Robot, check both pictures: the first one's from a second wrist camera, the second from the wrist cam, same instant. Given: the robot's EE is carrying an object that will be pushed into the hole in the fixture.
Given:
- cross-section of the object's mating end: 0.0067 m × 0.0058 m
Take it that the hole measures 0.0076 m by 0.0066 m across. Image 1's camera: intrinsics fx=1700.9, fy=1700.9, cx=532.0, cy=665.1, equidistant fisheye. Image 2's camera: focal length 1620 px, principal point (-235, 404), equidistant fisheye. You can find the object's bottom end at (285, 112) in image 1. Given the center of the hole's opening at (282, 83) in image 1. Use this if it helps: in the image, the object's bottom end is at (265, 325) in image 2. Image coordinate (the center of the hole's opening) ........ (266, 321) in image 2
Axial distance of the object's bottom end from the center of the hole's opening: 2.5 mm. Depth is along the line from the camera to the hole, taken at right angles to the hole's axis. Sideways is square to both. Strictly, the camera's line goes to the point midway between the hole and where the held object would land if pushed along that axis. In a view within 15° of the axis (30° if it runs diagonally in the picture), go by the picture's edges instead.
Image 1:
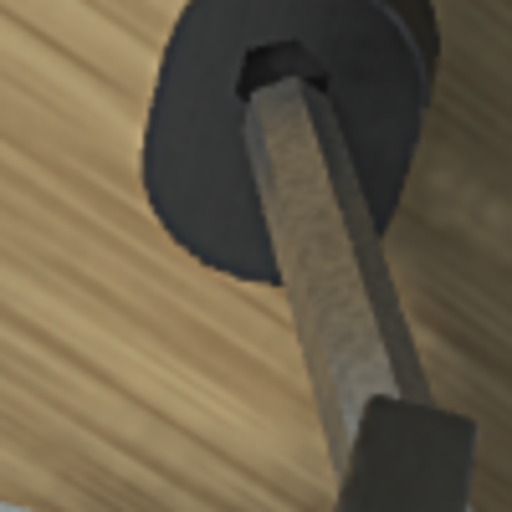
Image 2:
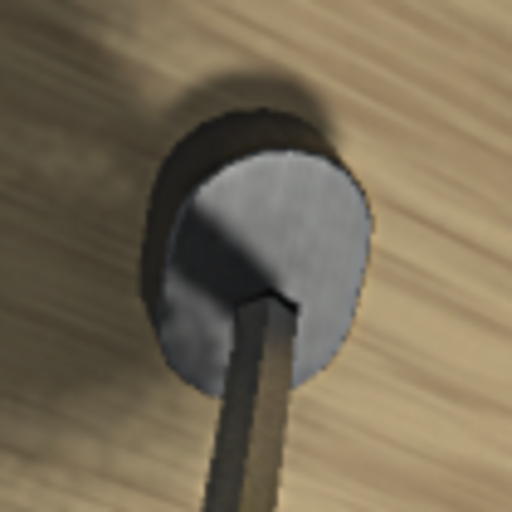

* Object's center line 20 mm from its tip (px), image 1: (333, 271)
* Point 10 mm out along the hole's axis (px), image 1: (257, 143)
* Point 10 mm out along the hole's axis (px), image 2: (293, 377)
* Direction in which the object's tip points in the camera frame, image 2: [0.33, -0.51, 0.80]
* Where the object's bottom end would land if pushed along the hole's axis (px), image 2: (259, 312)
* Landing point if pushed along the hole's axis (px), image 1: (291, 97)
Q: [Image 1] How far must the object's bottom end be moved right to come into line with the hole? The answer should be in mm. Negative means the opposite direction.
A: -1
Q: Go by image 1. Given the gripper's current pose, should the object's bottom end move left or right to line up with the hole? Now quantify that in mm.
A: 1 mm left
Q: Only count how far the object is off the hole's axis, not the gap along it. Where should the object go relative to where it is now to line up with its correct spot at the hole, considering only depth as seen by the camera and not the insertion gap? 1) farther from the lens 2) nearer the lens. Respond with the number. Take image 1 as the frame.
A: 2
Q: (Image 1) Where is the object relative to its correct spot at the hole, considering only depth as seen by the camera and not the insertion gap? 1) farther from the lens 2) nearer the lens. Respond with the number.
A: 1
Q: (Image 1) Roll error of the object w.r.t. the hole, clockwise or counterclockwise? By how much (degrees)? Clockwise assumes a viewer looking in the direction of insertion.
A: 2° counterclockwise
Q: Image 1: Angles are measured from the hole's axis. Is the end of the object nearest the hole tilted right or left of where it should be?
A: left
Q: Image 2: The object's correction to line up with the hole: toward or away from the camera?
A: Away
